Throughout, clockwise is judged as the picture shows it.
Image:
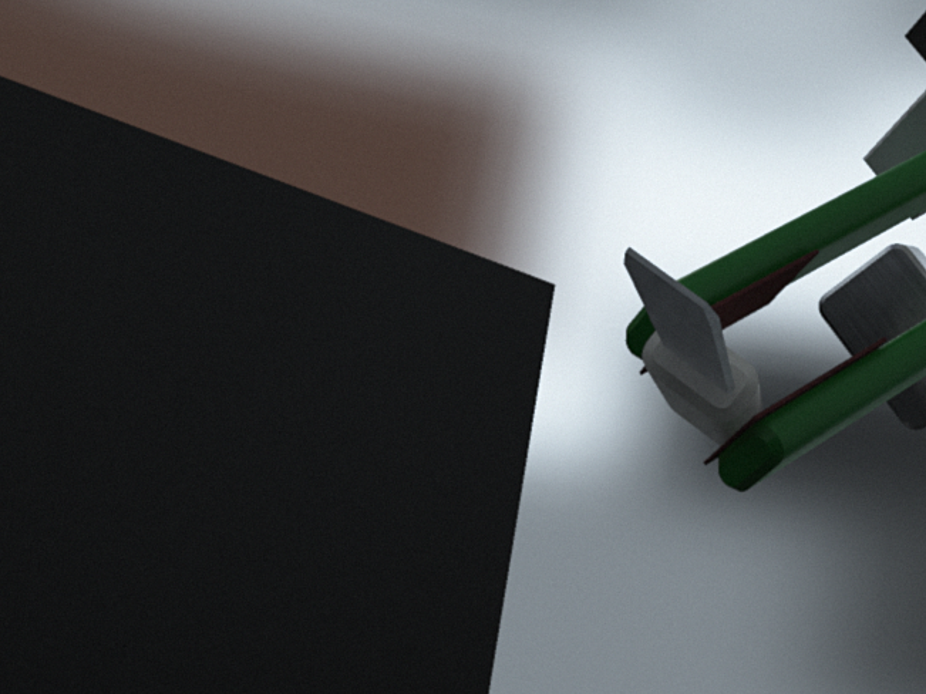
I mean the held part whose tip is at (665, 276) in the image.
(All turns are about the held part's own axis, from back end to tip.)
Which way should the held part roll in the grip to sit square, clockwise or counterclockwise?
Clockwise
